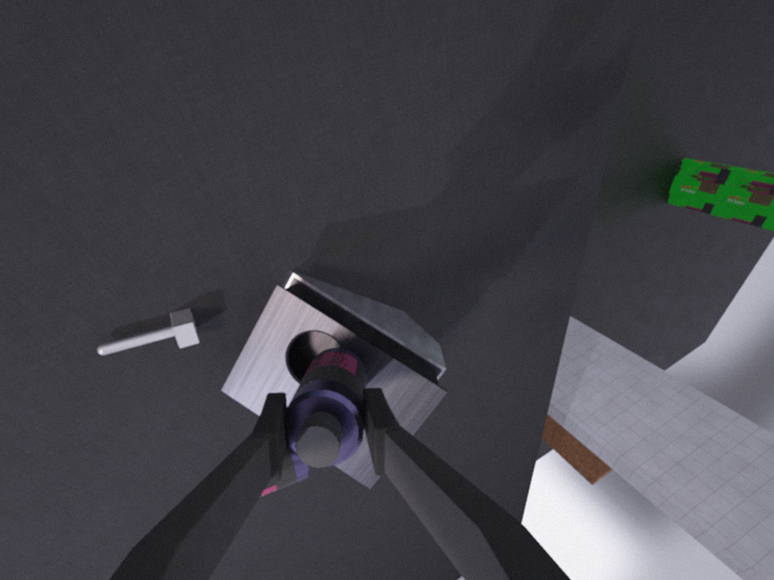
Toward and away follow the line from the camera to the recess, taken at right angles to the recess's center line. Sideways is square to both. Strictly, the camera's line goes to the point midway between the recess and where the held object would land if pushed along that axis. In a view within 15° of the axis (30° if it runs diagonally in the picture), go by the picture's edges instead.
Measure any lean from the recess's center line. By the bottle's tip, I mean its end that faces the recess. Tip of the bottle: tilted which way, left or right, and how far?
2.8° to the left
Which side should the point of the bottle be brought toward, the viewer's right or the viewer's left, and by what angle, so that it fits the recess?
The viewer's right, 2.8°
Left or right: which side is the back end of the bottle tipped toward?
Right
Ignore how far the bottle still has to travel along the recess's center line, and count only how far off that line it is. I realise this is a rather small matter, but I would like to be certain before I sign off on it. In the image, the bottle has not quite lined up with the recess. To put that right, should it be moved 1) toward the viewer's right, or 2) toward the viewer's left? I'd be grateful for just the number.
2
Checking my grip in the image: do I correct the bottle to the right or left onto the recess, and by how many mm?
Left, 15.5 mm
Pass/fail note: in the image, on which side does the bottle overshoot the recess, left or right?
Right
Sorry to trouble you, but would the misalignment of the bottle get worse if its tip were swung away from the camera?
Yes
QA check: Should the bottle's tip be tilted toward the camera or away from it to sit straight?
The tip should be tilted 6.0° toward the camera.
